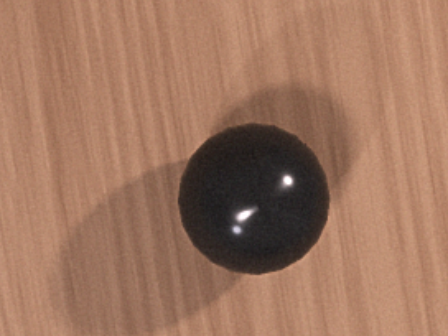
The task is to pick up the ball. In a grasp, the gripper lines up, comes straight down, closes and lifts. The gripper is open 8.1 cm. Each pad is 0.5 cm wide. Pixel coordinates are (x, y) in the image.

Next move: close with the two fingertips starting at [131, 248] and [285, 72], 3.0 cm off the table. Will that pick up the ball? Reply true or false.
false
